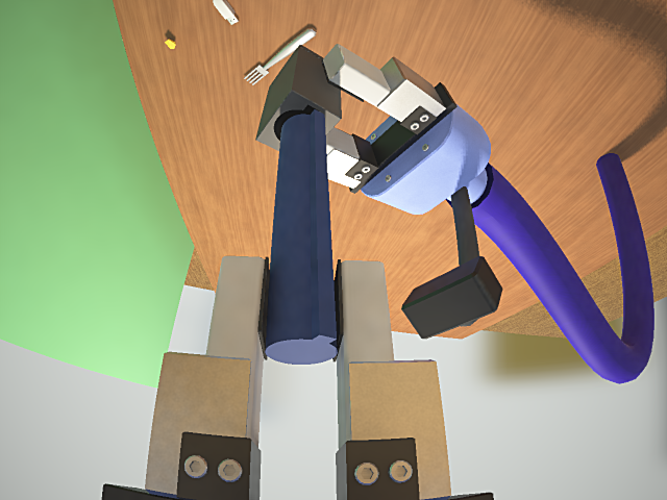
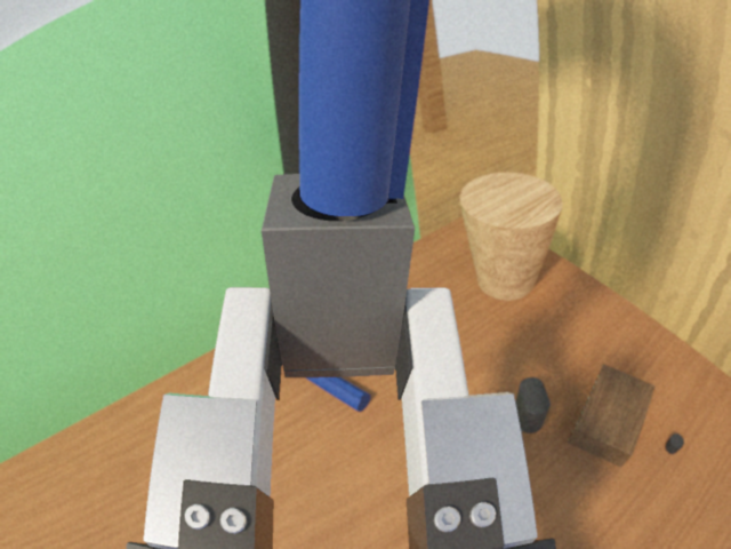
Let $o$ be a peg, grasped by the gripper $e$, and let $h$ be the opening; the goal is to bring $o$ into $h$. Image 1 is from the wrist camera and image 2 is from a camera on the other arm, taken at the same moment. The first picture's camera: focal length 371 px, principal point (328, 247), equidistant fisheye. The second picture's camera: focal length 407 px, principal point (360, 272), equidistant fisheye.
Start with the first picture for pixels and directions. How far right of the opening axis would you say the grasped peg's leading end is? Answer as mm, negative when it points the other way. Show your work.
Tip at (303, 132), opening at (297, 129)
Gap along the axis ≈ 2.8 mm
Pushed straight in, it lands at (303, 129)
Its miss has a component of 6.6 px right
Scale that way ≈ 2.09 px/mm
Offset = 6.6 / 2.09 = 3.2 mm
Answer: 3.2
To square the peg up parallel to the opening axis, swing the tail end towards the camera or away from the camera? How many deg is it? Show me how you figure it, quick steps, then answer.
If it were straight, the peg would be seen about 36° from end-on
It's seen about 35° from end-on
Its tail end leans 36 - 35 = 1° towards the camera, so its tip points away from the camera
Answer: 1 degree away
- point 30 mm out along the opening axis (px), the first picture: (292, 170)
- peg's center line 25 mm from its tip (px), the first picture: (302, 166)
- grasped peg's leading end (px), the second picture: (344, 192)
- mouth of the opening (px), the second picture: (336, 196)
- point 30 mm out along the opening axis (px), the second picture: (337, 77)
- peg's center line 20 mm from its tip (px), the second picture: (348, 112)
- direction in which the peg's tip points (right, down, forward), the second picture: [-0.07, 0.75, 0.66]
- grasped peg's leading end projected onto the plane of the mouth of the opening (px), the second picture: (344, 202)
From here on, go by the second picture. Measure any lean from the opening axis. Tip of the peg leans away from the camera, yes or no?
Yes
